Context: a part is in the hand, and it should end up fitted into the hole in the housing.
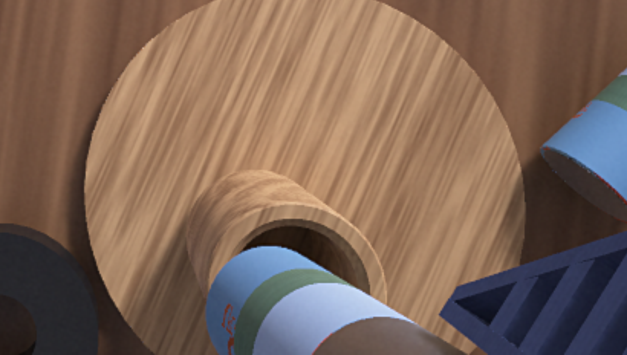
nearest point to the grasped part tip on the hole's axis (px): (309, 309)

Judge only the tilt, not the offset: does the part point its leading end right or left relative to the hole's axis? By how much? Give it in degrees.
left, 10°

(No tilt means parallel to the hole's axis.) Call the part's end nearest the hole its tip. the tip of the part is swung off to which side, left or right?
left

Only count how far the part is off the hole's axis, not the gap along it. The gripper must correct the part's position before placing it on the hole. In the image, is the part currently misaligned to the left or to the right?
To the left

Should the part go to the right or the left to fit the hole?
It should go to the right.
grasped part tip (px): (269, 312)
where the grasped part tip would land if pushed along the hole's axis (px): (258, 294)
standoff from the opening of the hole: 9.8 mm
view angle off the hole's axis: 19°

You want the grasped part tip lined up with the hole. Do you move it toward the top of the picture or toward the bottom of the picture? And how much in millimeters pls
up, 0.6 mm

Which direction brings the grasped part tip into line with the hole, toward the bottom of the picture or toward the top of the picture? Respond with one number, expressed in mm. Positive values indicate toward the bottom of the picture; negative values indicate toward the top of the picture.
-0.6
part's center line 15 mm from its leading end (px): (307, 345)
